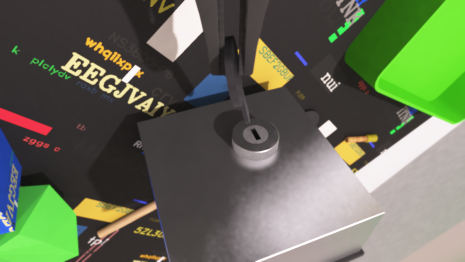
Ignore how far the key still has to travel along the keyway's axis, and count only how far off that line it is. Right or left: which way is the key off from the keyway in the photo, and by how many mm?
Left, 5 mm
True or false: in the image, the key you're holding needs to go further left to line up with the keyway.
False
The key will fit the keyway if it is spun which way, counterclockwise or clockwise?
counterclockwise
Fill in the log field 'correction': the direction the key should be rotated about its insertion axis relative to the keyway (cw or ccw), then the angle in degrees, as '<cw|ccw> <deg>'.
ccw 20.5
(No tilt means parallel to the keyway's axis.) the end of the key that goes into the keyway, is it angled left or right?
right
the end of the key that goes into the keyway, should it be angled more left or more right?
left
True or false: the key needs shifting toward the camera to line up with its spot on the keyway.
False
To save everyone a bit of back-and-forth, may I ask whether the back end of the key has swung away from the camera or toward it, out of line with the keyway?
Toward
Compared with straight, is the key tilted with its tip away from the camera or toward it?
It's tilted with its tip away from the camera.
